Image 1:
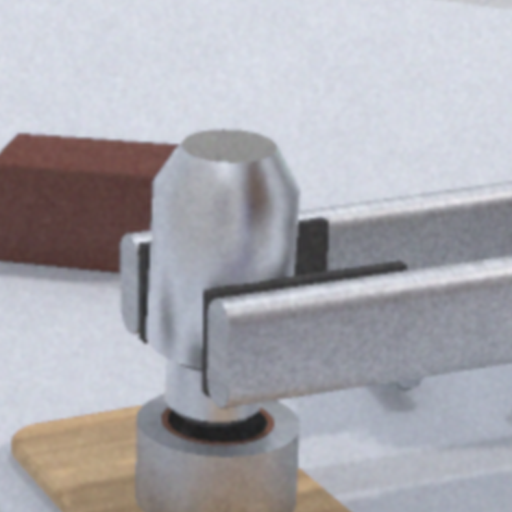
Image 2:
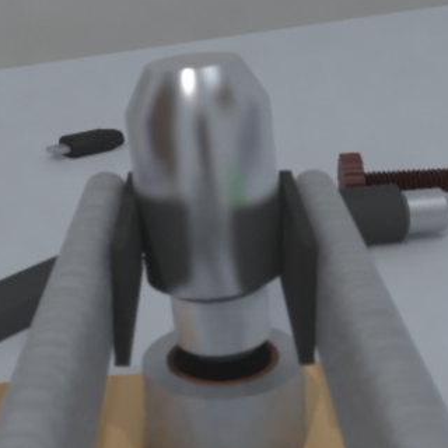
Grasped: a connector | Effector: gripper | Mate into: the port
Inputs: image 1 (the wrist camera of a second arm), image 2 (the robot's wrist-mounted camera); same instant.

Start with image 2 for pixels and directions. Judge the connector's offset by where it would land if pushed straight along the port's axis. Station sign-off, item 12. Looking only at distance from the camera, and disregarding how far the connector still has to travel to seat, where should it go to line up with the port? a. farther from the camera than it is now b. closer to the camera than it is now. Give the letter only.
b

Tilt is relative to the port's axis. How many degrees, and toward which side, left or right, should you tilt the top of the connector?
3.4 degrees, right

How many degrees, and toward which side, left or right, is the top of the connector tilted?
3.4 degrees, left

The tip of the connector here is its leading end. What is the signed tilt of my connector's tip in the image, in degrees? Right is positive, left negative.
3.4°
